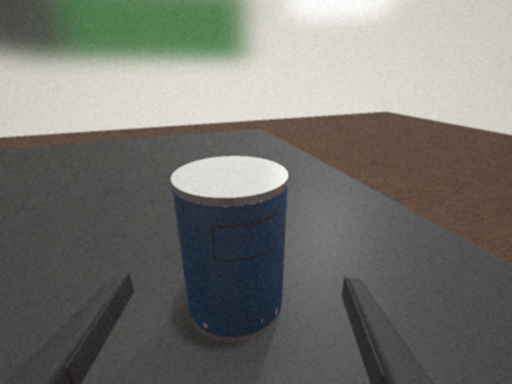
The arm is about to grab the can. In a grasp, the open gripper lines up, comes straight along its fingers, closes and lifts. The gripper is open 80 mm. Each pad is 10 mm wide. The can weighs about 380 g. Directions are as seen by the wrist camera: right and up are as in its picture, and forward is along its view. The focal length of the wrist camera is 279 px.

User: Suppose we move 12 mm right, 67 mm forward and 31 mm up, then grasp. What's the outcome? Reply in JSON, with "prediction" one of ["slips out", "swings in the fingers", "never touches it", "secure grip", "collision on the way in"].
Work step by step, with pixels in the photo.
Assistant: Open fingertips: [198, 197] and [327, 198]
Their height above the table: 98 mm
Way in: a finger hits the can at [191, 218].
Answer: {"prediction": "collision on the way in"}
